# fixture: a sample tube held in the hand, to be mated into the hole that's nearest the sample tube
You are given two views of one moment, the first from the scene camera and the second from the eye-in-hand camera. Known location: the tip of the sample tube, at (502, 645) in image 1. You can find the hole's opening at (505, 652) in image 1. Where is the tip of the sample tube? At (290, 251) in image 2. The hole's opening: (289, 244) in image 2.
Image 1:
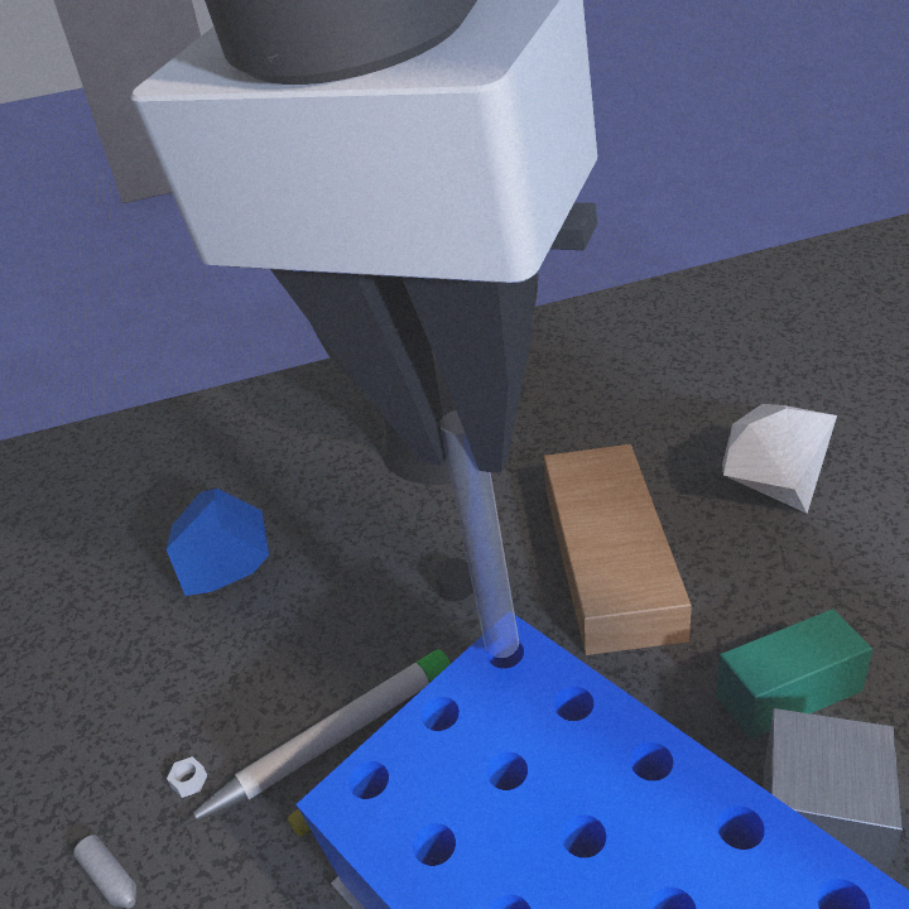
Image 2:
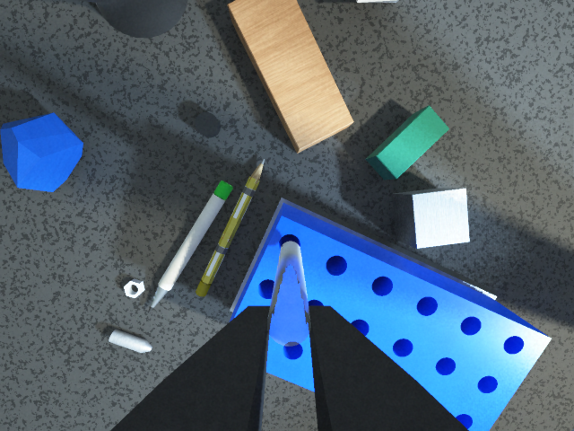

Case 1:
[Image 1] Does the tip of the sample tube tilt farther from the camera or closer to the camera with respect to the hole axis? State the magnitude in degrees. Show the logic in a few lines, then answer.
If it were straight, the sample tube would be seen about 37° from end-on
It's seen about 42° from end-on
Its tail end leans 42 - 37 = 5° farther from the camera, so its tip points closer to the camera
Answer: 5° closer

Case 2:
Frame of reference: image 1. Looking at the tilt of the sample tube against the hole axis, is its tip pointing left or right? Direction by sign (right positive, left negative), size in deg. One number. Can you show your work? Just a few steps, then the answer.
Tip at (502, 645)
50 mm back along its center line: (482, 539)
If it were straight, that would be at (478, 549)
The difference has a component of 5.8 px right
At about 3.2 px/mm, that's 5.8 / 3.2 = 1.8 mm
Its tail end leans asin(1.8 / 50) = 2° that way, so its tip points left
Answer: -2
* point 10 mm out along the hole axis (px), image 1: (501, 635)
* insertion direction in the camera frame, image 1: [0.18, 0.73, 0.66]
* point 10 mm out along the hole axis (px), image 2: (289, 249)
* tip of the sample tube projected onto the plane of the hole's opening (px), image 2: (290, 247)
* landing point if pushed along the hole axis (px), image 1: (505, 657)

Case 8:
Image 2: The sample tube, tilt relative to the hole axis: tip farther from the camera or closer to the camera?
farther
